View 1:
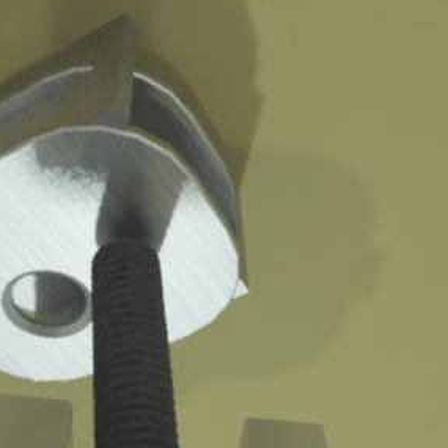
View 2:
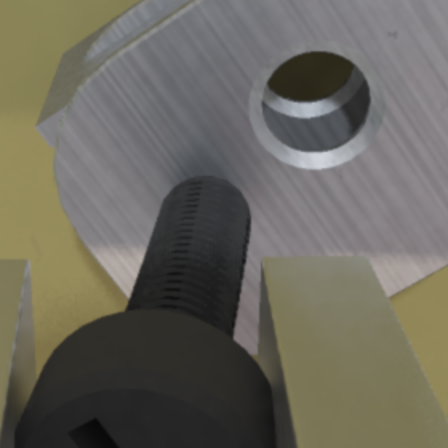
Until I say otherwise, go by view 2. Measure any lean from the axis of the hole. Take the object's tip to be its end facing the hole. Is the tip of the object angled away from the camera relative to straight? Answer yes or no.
yes

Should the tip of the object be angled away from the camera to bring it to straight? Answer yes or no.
no

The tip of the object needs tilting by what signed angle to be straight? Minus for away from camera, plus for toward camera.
+3°

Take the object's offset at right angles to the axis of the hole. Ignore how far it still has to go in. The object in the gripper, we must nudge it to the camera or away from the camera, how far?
To the camera, 10.3 mm.

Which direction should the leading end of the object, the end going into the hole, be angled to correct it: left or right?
left

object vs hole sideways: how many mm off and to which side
12.5 mm, left

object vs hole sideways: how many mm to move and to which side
12.5 mm, right

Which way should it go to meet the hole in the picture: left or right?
Right
